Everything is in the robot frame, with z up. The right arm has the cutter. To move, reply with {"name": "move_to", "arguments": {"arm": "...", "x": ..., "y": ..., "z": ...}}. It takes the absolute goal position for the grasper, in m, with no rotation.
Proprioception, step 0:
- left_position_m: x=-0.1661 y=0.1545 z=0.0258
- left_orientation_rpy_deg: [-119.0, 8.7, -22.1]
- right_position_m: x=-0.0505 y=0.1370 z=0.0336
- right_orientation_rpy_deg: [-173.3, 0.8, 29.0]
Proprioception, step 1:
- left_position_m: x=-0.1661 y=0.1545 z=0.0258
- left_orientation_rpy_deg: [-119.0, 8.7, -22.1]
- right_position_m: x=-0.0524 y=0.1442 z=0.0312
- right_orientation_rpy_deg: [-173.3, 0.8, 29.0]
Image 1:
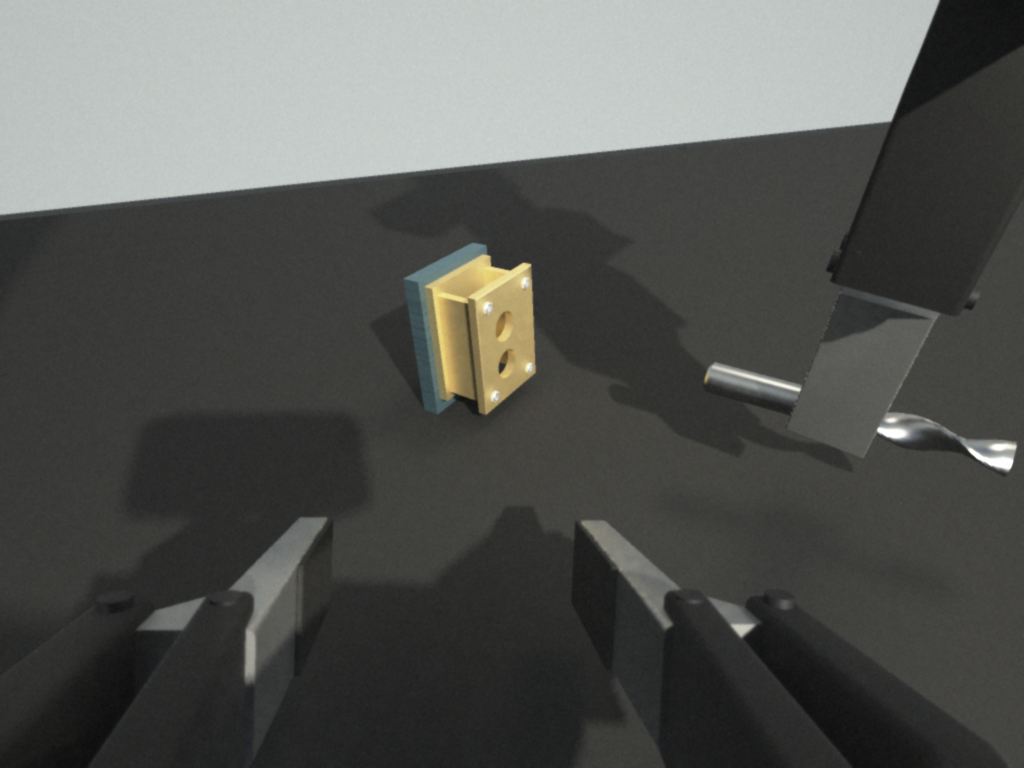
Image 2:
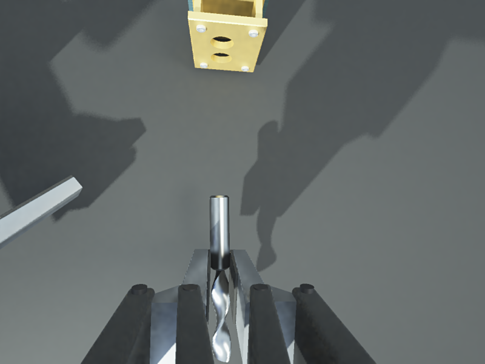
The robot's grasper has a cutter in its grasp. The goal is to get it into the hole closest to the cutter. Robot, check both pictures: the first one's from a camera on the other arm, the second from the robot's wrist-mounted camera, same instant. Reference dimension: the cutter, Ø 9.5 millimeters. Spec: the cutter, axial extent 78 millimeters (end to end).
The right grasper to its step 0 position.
{"name": "move_to", "arguments": {"arm": "right", "x": -0.0505, "y": 0.1370, "z": 0.0336}}
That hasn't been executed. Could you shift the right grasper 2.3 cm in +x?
{"name": "move_to", "arguments": {"arm": "right", "x": -0.0294, "y": 0.1442, "z": 0.0312}}
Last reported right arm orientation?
[-173.3, 0.8, 29.0]
